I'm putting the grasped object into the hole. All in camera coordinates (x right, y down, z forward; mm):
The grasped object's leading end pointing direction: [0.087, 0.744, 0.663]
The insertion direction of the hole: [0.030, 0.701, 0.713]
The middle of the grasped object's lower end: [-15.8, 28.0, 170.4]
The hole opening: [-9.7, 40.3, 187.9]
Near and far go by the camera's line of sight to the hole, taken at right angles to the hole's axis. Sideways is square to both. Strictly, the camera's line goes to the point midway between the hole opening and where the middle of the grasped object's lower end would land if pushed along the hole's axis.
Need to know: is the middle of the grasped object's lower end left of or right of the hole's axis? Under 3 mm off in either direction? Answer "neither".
Left

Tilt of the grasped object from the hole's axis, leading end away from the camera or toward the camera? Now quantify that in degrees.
Toward, 4°

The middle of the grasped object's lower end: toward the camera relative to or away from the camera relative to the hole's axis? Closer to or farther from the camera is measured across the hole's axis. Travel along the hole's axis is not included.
Toward
